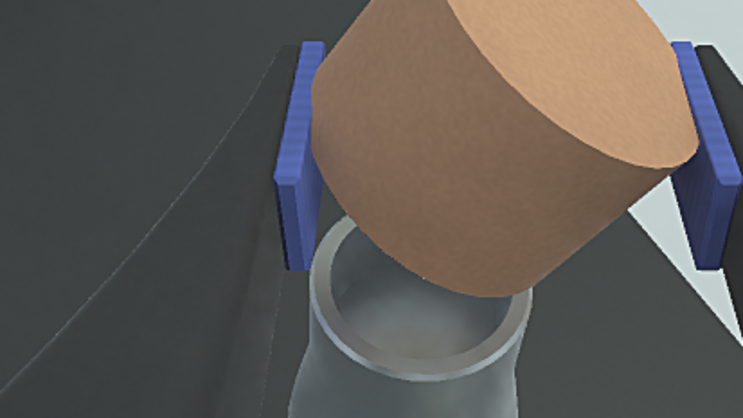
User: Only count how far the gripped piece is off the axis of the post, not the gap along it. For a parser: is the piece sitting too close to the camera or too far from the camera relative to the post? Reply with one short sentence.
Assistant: It is too far from the camera.

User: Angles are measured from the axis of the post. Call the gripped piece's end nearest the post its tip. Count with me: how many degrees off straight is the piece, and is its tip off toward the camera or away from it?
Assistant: 6 degrees, toward the camera.

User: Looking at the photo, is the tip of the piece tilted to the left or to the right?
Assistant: To the left.
